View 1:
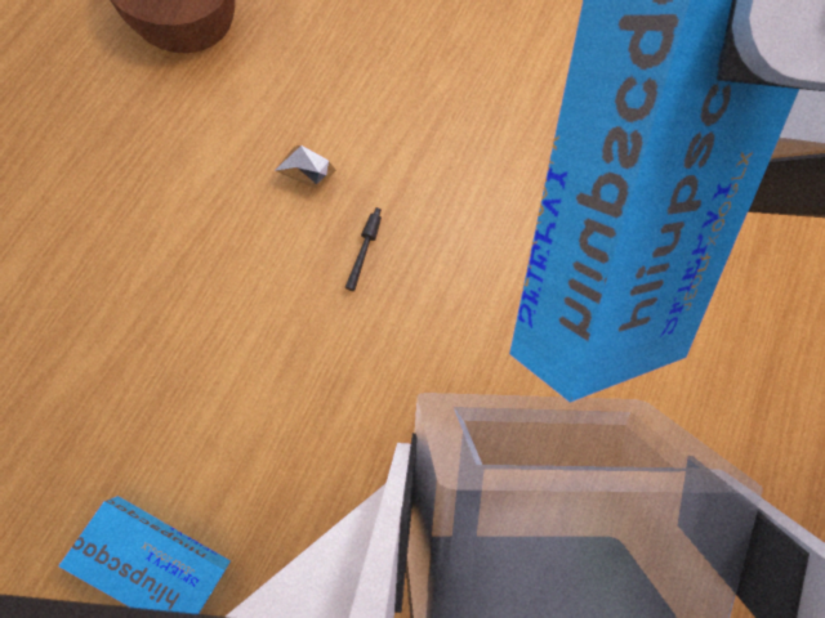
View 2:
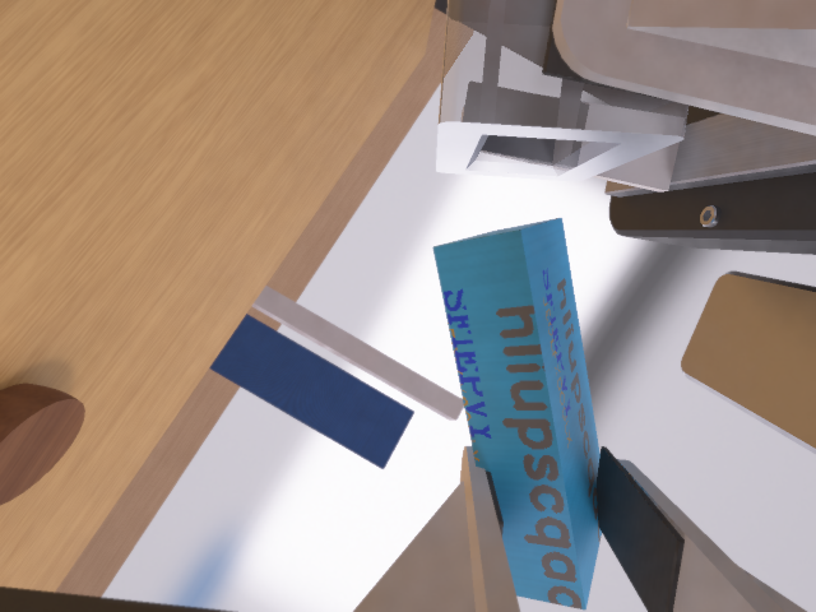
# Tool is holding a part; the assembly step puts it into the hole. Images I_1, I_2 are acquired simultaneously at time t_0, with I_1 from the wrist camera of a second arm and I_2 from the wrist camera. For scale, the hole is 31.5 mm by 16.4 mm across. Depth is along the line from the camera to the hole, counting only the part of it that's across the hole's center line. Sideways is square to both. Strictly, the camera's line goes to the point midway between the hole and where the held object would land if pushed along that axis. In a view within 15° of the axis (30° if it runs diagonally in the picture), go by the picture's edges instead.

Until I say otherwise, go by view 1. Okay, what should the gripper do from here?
Tilt the part's back end 6.4° left and 14.5° away from the camera, pivoting on its tip. Turn it 26.2° clockwise, as seen from its back end. Shift the part 3.6 mm left and 6.0 mm towards the camera. Then slide it straight in.
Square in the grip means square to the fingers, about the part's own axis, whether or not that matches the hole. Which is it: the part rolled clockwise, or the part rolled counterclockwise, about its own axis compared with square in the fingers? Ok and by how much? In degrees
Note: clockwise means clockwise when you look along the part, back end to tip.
Counterclockwise, 26.0°
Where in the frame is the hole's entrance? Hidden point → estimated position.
(564, 434)
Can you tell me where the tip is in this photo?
(599, 356)
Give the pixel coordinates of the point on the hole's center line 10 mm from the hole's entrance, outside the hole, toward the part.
(572, 379)
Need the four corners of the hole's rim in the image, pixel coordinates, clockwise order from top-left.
(464, 411), (627, 415), (681, 461), (485, 458)
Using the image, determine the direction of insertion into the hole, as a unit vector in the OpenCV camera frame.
[-0.07, 0.97, 0.22]
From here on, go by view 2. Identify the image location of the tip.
(504, 230)
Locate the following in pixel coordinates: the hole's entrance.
(527, 159)
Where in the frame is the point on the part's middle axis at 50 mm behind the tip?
(551, 495)
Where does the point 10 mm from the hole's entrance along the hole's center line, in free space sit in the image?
(521, 215)
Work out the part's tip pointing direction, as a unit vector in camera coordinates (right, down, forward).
[-0.20, -0.97, -0.14]
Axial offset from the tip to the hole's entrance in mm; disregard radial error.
13.0 mm
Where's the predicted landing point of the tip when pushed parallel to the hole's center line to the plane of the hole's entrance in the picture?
(512, 152)
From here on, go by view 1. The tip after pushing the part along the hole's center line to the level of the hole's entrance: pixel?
(588, 425)
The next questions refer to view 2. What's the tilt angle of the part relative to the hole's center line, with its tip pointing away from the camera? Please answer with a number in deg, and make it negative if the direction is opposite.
-3.4
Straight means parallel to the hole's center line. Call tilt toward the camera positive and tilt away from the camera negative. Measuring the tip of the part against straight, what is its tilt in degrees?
+3.4°
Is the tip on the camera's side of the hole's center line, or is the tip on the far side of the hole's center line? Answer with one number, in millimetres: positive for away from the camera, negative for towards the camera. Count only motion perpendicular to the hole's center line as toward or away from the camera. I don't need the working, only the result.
-6.5
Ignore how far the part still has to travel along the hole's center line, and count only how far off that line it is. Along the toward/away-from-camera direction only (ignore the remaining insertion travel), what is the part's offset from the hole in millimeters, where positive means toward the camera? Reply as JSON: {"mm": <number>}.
{"mm": 6.5}
